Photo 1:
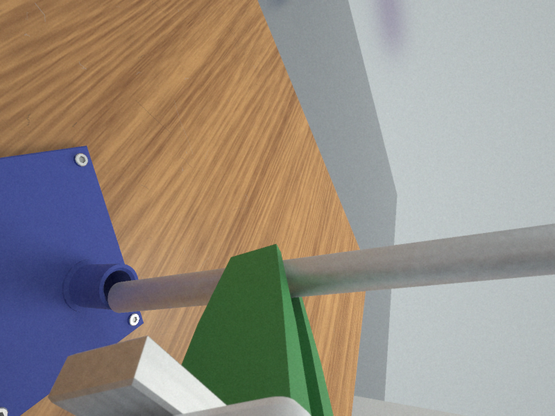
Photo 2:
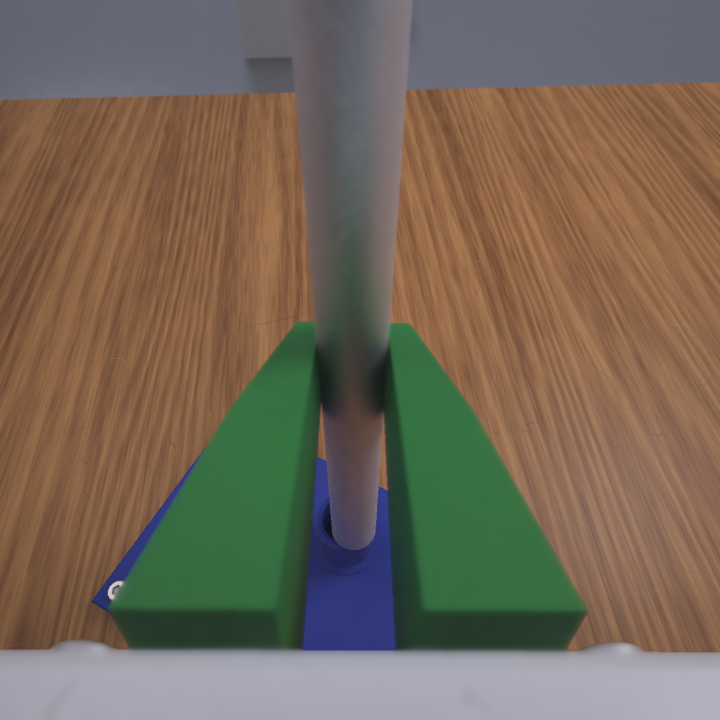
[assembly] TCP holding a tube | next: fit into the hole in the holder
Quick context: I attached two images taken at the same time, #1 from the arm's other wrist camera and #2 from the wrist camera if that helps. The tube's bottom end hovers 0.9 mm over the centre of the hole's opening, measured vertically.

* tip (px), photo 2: (353, 528)
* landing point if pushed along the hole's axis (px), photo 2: (353, 529)
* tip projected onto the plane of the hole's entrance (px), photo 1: (118, 297)
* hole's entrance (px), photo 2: (345, 517)
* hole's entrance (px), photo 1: (120, 286)
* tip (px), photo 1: (120, 297)
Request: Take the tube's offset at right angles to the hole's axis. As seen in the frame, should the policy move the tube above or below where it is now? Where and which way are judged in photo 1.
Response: Above
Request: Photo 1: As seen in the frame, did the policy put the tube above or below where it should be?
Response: Below
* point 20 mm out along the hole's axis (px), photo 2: (344, 491)
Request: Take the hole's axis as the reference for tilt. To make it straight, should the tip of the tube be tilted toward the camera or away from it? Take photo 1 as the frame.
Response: The tip should be tilted 3° away from the camera.
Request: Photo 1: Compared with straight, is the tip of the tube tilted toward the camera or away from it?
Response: The tip is tilted 3° toward the camera.
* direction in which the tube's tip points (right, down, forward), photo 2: [-0.01, 0.68, 0.73]
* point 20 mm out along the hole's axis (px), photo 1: (157, 288)
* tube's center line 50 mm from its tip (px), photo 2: (352, 416)
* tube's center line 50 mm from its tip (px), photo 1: (232, 284)
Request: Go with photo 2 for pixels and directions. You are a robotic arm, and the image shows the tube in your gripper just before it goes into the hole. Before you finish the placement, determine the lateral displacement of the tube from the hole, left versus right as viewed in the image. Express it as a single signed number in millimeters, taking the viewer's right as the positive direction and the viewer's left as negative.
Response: +2.4 mm
